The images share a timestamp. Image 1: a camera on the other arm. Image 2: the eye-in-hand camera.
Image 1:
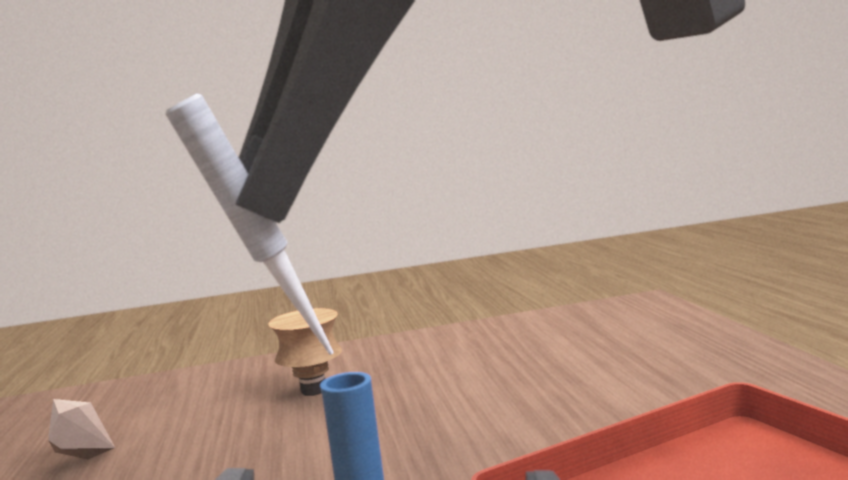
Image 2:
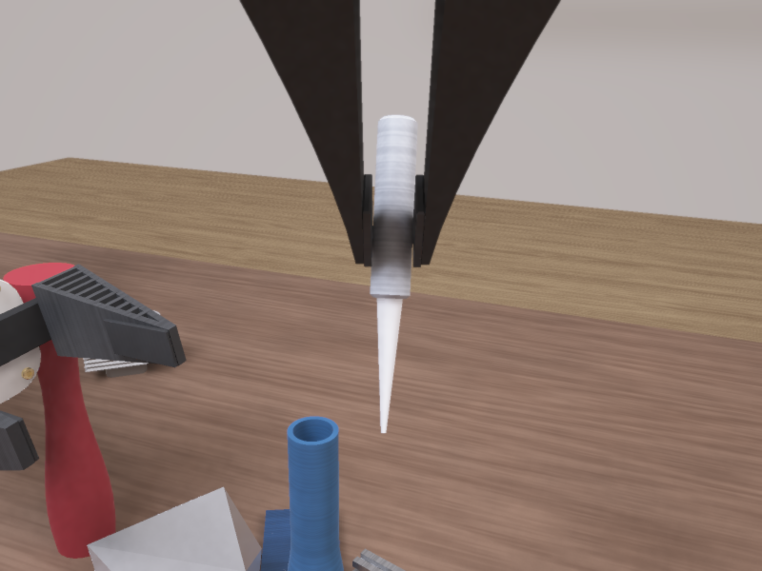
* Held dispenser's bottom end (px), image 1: [331, 353]
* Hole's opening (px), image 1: [345, 381]
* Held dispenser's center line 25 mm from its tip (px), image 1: [293, 290]
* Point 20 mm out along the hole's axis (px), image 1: [337, 317]
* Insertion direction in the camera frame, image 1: [0.11, 0.98, 0.18]
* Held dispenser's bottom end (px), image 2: [383, 432]
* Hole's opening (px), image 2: [313, 430]
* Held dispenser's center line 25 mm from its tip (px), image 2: [387, 345]
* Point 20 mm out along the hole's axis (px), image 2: [312, 369]
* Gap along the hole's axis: 2 mm
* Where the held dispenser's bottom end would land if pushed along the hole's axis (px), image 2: [383, 439]
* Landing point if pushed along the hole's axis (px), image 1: [332, 360]

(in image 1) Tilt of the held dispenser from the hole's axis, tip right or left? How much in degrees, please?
21 degrees right

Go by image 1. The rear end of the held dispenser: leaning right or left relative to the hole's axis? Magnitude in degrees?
21 degrees left

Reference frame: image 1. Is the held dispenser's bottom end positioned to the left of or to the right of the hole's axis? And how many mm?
3 mm left

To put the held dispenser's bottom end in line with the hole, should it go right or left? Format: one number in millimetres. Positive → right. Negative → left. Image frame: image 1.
3

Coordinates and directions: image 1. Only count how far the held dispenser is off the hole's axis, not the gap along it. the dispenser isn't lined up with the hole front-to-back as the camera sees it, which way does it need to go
forward, toward the camera

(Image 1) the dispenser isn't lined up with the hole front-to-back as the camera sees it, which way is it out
back, away from the camera

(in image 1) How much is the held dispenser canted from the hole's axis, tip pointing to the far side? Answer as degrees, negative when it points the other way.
6

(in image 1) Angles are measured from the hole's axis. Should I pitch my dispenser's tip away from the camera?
No.

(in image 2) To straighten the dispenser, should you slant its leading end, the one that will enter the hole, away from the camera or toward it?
away

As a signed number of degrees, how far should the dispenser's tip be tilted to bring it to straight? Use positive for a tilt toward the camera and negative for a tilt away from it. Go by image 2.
-21°

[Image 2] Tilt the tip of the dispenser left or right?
Right

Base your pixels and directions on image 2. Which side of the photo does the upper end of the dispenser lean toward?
The right.
